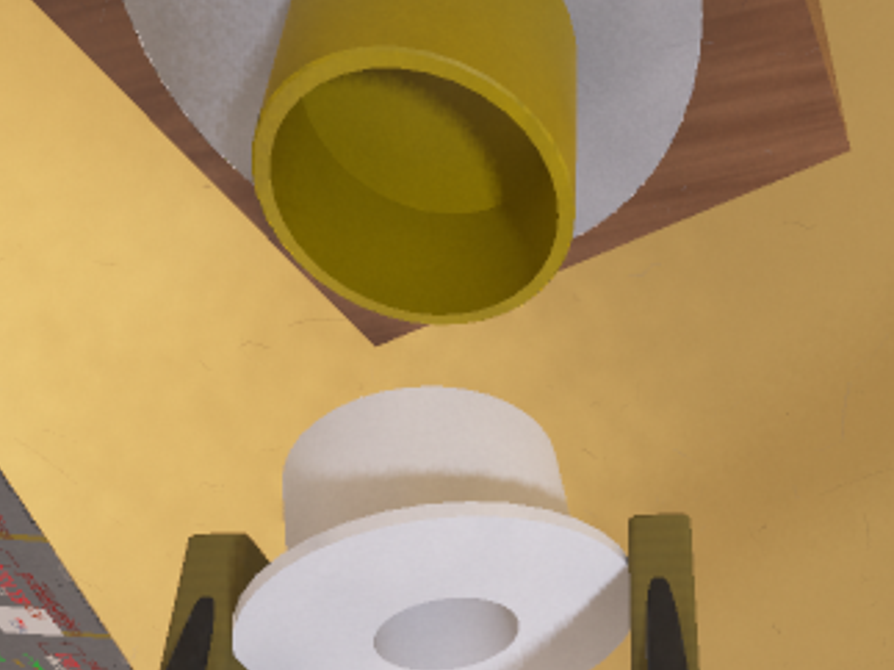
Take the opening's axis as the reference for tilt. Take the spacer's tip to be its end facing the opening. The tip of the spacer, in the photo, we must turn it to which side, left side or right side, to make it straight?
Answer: right
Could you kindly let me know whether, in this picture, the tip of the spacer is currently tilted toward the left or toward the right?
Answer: The tip is tilted toward the left.
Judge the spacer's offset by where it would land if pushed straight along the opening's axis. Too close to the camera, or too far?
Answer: Too far.
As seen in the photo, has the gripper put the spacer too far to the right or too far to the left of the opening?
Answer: It has put it too far to the right.
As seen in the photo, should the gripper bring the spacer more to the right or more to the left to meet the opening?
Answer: It should bring it more to the left.
